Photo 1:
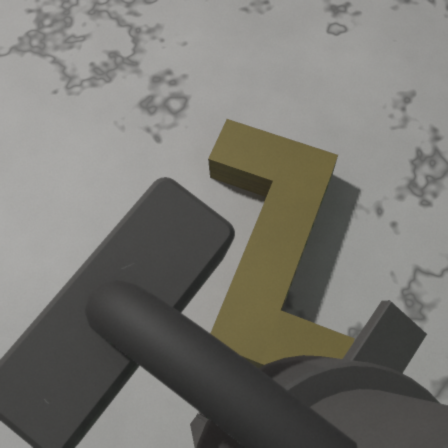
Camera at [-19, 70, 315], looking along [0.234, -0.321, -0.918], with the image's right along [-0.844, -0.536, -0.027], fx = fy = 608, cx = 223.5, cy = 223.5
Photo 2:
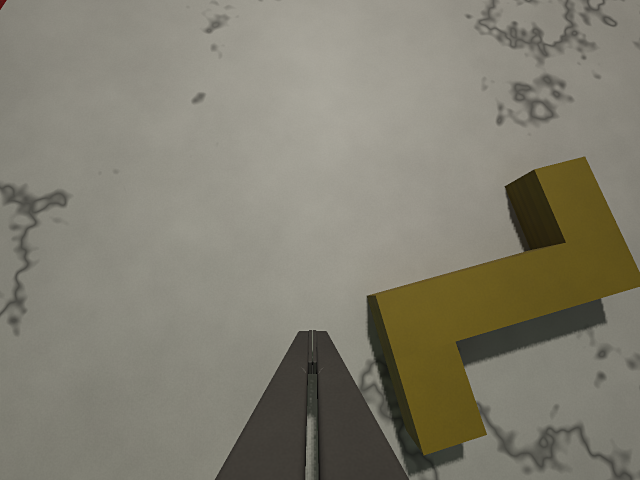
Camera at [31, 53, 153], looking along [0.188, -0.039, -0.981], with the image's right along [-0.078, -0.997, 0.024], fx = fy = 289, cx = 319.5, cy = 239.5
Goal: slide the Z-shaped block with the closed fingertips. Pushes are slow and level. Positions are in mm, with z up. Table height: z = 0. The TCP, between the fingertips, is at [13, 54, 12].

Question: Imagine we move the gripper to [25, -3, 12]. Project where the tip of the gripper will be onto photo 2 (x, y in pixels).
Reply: [428, 299]

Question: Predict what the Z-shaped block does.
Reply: It slides along with almost no turn.
